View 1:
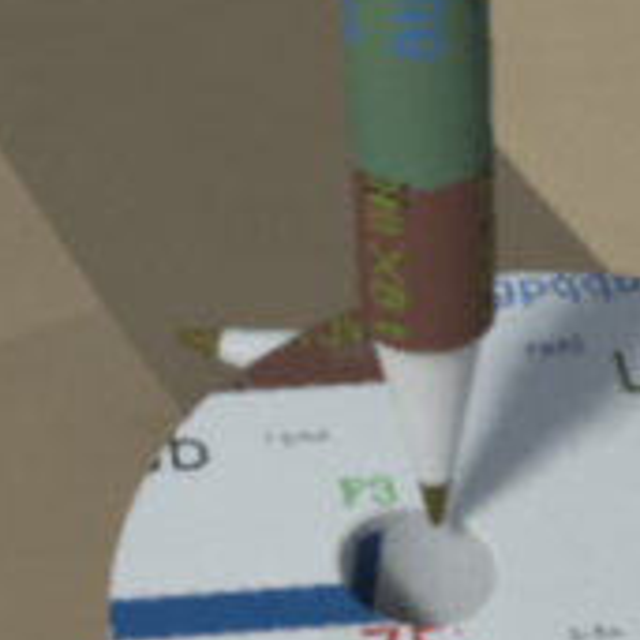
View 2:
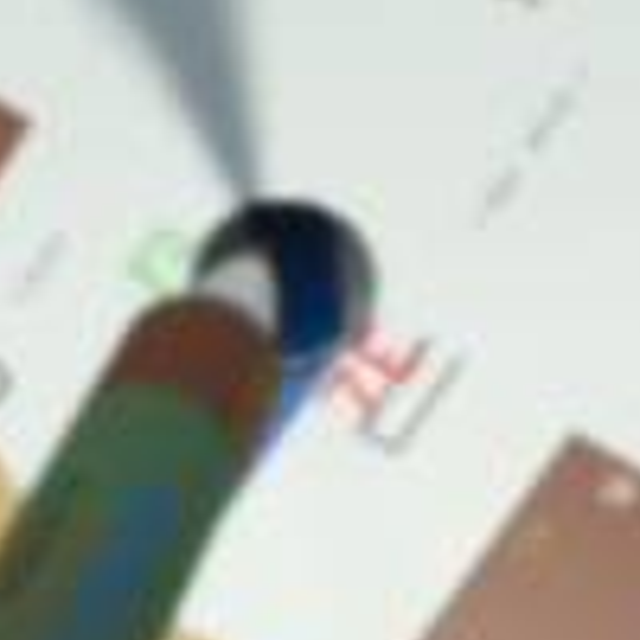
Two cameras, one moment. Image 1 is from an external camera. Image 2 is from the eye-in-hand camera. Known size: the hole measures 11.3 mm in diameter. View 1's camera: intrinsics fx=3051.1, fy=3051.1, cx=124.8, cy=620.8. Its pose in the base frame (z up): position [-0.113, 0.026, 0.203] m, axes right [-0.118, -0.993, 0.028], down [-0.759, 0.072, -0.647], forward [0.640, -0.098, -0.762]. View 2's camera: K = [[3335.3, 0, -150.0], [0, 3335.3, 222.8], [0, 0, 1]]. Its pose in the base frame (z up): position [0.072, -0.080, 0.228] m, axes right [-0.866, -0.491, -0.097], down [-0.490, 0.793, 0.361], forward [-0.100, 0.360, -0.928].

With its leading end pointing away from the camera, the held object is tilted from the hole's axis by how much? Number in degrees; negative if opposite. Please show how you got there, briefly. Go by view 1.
If it were straight, the held object would be seen about 43° from end-on
It's seen about 51° from end-on
Its back end leans 51 - 43 = 8° away from the camera, so its leading end points towards the camera
So: -8
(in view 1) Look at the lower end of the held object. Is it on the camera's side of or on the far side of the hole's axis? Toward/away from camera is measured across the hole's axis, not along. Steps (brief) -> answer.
View 1: leading end at (436, 522), hole at (418, 563)
View 2: leading end at (261, 252), hole at (283, 286)
Let g be the gap along the axis, d the offset away from view 1's camera, and s the offset to the right in view 1
s ≈ 0.8 mm
In view 1 it looks 3.1 mm out along the axis: 0.67 g + 0.74 d = 3.1
In view 2 it looks -2.1 mm out along the axis: 0.38 g - 0.73 d - 0.56 s = -2.1
Solving: g = 1.4 mm, d = 3.0 mm
So: far side
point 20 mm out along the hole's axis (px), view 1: (449, 365)
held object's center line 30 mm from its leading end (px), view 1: (422, 165)
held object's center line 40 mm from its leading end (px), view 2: (107, 542)
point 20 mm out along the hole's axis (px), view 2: (291, 423)
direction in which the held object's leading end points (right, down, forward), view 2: [0.30, -0.35, 0.89]
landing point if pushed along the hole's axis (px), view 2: (261, 243)
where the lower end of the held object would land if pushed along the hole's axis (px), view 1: (434, 535)
